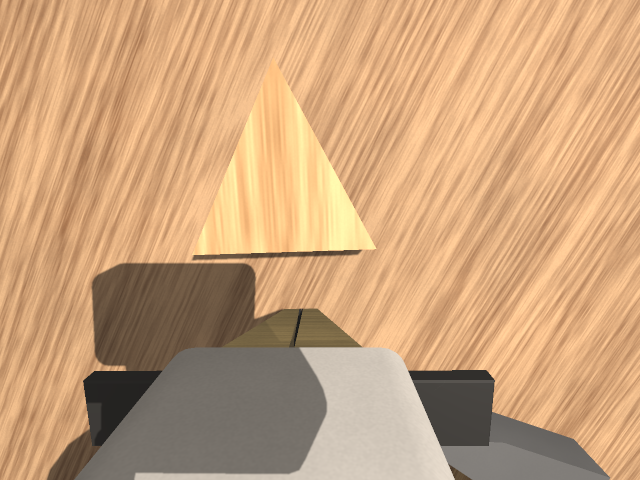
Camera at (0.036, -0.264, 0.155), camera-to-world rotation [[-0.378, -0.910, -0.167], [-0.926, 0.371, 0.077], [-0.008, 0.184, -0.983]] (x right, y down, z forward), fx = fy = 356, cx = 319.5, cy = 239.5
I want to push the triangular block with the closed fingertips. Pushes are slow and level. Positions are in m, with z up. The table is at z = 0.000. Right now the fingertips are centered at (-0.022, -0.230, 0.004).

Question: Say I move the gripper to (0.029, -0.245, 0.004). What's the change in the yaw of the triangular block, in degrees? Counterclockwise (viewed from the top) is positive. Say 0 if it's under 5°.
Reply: 0

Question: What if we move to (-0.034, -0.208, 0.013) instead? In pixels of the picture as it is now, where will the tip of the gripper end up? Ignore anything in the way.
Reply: (264, 375)

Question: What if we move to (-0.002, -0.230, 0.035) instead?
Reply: (275, 311)
